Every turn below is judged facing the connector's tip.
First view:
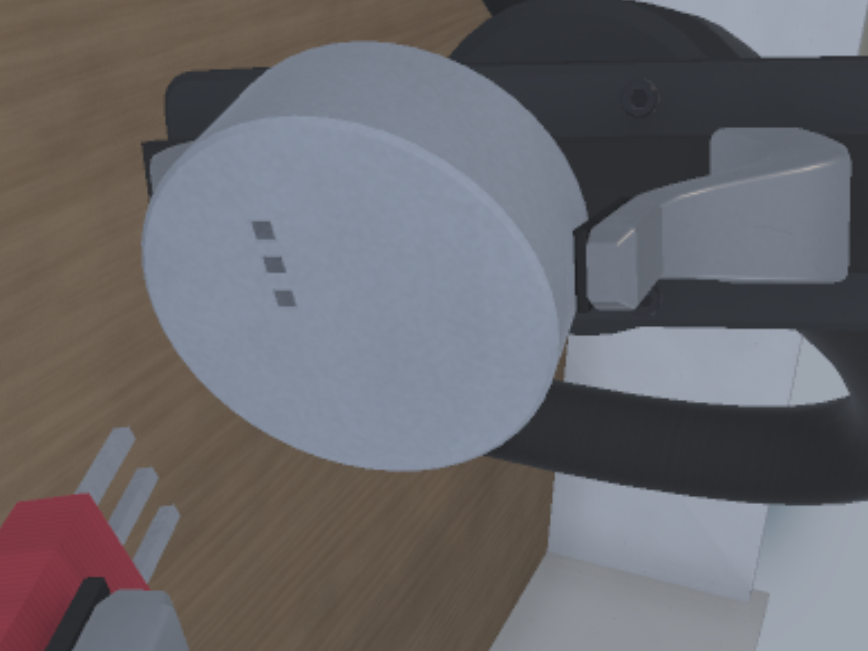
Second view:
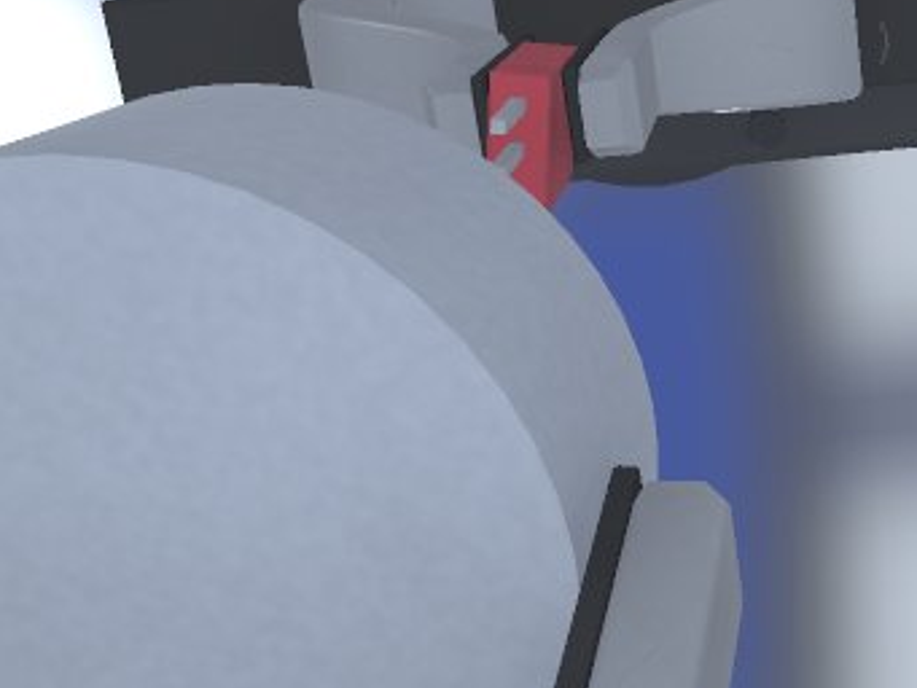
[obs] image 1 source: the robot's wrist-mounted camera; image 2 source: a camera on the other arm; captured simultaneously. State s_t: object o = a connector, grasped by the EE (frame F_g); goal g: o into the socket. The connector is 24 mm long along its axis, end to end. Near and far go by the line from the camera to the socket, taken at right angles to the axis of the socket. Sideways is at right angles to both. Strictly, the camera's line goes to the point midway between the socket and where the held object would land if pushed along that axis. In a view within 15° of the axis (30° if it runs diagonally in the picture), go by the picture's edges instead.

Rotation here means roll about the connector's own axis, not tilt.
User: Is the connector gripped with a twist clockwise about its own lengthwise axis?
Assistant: Yes
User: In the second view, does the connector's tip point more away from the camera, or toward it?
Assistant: Toward
